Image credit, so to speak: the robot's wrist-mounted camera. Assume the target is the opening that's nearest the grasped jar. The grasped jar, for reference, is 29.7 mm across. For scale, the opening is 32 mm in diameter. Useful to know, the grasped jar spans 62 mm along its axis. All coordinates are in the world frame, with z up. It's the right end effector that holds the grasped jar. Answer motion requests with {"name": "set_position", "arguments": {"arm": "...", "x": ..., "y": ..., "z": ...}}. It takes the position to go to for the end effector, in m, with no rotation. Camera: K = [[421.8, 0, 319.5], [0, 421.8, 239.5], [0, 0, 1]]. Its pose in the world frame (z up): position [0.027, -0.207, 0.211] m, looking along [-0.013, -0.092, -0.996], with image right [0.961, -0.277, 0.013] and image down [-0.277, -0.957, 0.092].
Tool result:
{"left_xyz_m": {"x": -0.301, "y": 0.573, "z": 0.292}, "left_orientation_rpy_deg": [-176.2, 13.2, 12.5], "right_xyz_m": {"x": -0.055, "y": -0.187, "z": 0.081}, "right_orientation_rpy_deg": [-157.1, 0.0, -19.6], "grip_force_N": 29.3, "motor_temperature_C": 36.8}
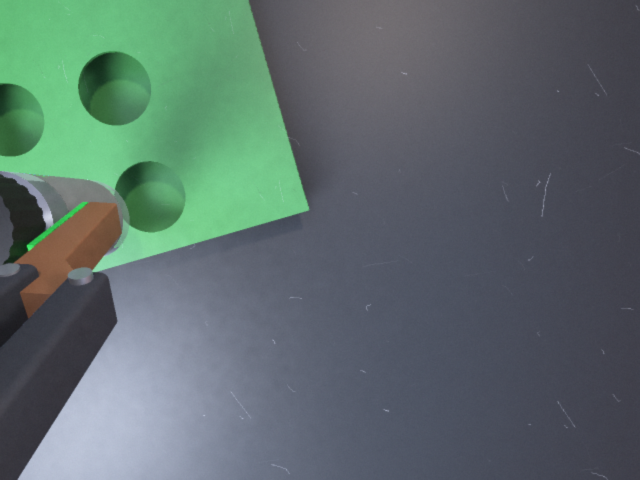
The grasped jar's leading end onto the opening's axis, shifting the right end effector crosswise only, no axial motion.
{"name": "set_position", "arguments": {"arm": "right", "x": -0.043, "y": -0.181, "z": 0.081}}

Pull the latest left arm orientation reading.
[-176.2, 13.2, 12.5]

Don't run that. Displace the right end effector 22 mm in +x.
{"name": "set_position", "arguments": {"arm": "right", "x": -0.033, "y": -0.187, "z": 0.081}}
